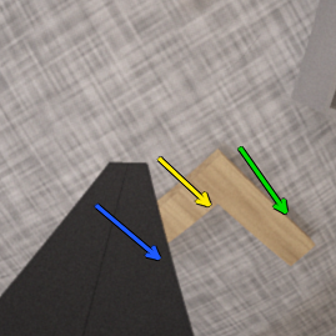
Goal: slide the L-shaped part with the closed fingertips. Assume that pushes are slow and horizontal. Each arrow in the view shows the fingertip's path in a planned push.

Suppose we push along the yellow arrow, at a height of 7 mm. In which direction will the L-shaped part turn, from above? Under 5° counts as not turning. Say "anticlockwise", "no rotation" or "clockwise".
no rotation
